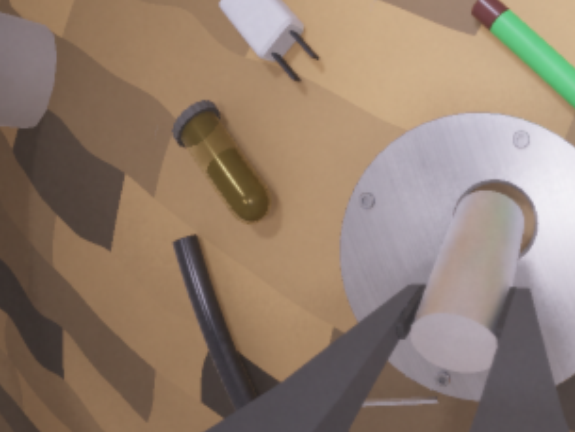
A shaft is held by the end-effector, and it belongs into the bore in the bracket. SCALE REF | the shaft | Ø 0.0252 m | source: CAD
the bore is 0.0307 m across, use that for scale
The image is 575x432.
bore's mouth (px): (494, 223)
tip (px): (489, 220)
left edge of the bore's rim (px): (456, 223)
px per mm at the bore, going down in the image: 2.6
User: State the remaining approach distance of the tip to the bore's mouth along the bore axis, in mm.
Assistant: Hard to tell when looking along the axis: probably 10 to 30 mm. A side view would help.
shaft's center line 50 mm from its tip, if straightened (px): (463, 243)
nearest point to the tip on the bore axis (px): (490, 227)
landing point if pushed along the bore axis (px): (494, 216)
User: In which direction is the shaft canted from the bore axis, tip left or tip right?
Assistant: right
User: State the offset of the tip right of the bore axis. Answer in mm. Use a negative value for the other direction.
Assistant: -0.2
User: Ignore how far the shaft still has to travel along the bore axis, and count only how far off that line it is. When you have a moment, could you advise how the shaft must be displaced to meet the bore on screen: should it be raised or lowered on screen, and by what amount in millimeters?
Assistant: Lowered, 2.7 mm
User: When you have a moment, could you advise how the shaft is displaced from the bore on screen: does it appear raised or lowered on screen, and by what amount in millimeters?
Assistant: Raised, 2.7 mm
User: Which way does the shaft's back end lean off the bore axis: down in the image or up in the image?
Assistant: down
